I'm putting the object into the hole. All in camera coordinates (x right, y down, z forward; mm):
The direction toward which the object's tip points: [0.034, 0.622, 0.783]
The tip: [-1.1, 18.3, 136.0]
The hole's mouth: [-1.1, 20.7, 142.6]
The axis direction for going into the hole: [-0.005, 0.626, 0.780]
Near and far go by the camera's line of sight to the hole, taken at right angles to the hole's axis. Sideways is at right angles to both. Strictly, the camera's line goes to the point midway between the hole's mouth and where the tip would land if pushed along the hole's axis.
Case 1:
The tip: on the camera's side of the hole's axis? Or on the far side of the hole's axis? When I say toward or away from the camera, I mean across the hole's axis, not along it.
Camera's side

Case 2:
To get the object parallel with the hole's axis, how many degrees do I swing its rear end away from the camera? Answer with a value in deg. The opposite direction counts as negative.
0

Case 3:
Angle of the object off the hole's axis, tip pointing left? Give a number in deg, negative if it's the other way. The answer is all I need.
-2
